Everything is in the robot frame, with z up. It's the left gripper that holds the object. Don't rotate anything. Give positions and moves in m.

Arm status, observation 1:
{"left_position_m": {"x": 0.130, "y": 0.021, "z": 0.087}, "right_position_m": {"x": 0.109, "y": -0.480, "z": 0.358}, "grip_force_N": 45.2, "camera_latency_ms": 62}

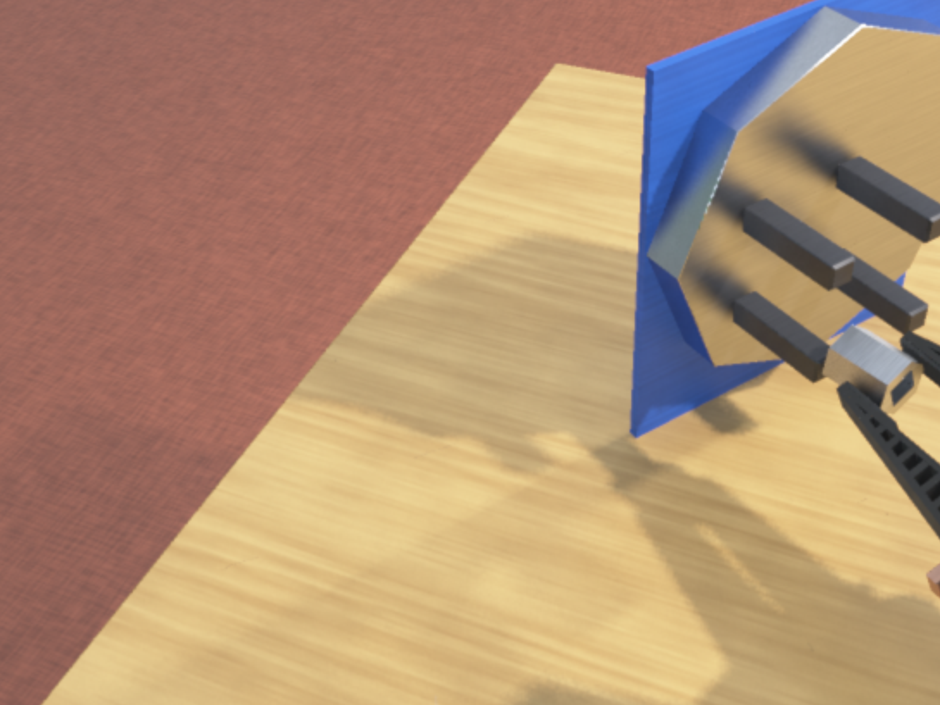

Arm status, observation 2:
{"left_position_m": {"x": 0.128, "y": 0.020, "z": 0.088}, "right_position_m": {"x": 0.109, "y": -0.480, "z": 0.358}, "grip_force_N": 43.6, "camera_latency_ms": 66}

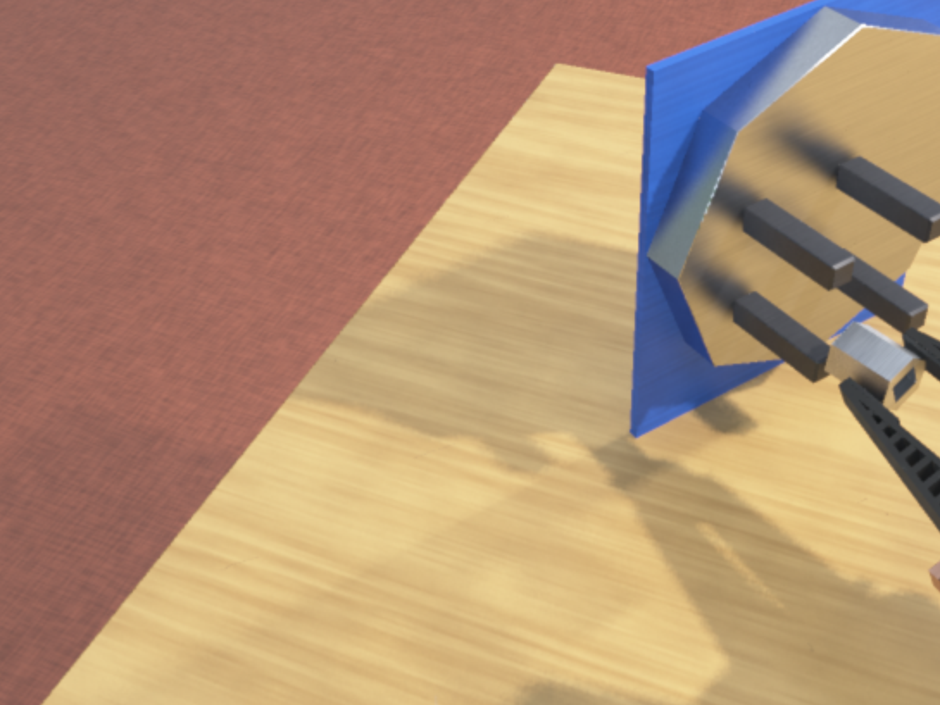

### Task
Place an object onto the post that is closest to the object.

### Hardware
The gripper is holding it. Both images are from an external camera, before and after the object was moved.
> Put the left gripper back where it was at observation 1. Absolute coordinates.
{"x": 0.130, "y": 0.021, "z": 0.087}
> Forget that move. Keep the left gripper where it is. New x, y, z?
{"x": 0.128, "y": 0.020, "z": 0.088}
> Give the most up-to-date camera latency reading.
66 ms
